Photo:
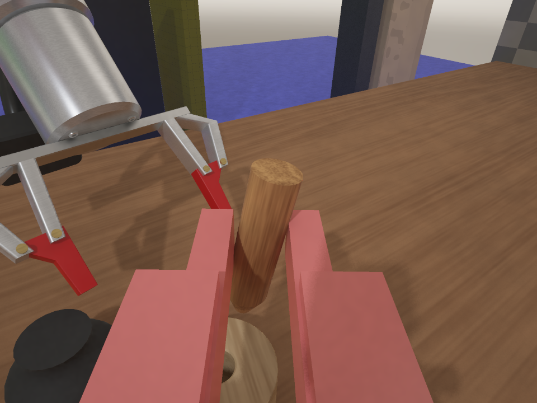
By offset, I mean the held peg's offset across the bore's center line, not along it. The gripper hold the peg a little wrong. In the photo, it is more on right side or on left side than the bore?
Right side
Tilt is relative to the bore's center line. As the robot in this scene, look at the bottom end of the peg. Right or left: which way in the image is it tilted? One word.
left
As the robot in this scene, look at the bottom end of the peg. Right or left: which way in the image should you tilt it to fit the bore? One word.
right
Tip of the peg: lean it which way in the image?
Right
